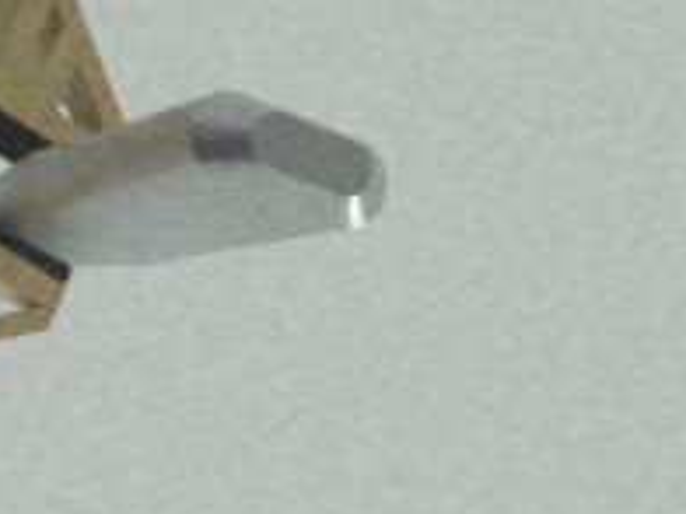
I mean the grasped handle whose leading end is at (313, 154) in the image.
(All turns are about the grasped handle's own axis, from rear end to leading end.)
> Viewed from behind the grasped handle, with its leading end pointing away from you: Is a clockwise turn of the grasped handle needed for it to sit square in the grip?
no
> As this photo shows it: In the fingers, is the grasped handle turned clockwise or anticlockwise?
anticlockwise
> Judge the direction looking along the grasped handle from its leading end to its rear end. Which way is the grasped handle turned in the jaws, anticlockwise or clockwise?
anticlockwise
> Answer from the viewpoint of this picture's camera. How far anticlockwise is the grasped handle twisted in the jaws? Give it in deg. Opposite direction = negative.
8
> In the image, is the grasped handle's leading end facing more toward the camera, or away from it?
toward
